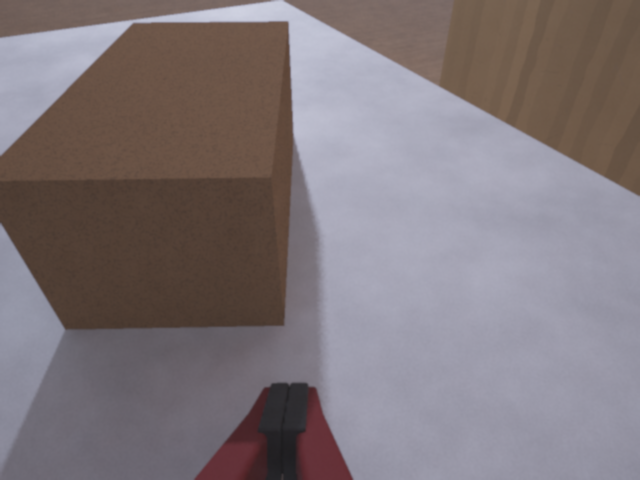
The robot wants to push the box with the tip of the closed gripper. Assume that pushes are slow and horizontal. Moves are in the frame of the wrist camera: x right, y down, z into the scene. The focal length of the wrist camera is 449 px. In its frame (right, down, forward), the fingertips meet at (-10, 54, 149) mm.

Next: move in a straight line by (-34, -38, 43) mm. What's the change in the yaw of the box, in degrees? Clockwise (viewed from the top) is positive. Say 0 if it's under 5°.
0

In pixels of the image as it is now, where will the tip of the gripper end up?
(218, 279)

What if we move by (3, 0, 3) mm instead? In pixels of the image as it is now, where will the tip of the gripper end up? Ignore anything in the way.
(299, 400)

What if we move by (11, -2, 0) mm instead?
(322, 398)
